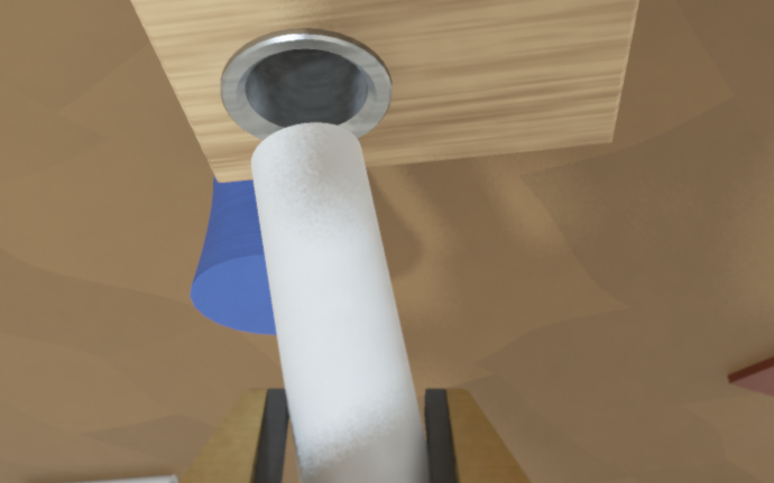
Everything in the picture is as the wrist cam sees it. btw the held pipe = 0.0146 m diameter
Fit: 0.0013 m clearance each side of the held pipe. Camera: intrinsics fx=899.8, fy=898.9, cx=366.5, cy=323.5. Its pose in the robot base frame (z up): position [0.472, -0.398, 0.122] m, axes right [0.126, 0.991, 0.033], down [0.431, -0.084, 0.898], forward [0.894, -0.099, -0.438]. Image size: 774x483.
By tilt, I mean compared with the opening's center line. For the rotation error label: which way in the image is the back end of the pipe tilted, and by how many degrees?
Right, 8°

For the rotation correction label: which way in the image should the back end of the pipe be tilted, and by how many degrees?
Left, 8°

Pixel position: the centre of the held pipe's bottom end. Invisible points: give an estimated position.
(306, 158)

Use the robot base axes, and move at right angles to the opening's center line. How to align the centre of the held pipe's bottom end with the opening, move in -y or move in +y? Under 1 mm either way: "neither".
neither

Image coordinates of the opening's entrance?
(306, 98)

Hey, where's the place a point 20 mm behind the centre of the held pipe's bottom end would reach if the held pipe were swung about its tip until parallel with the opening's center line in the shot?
(307, 293)

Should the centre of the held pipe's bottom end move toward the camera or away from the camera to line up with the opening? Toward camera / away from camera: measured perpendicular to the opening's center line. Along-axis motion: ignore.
away

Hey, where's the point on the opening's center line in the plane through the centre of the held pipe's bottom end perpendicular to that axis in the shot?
(307, 171)

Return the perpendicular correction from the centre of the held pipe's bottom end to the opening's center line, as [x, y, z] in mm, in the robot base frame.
[2.7, -0.4, 0.0]

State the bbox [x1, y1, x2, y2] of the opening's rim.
[245, 55, 368, 137]

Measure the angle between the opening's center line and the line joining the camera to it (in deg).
50

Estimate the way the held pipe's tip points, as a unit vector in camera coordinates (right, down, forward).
[-0.18, -0.89, 0.43]

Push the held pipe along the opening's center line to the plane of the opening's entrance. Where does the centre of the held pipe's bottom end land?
(306, 85)

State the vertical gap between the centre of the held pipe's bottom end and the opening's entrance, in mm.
12
